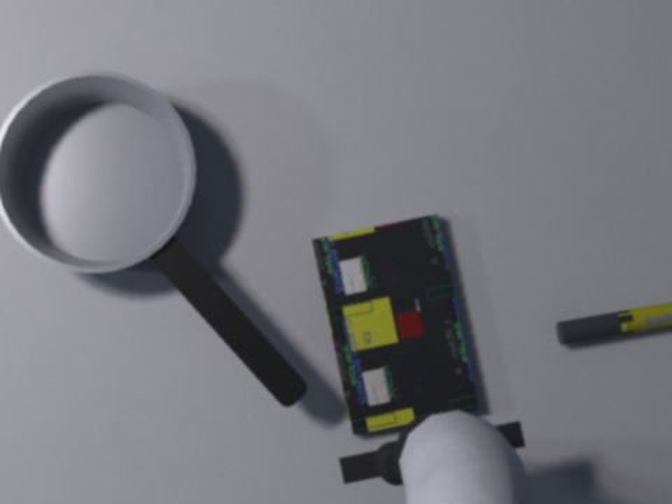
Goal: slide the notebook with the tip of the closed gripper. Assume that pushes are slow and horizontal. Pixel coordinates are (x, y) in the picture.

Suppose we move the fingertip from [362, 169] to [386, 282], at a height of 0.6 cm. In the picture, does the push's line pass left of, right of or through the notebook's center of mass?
Through it

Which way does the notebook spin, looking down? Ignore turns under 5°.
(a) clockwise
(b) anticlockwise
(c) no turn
c
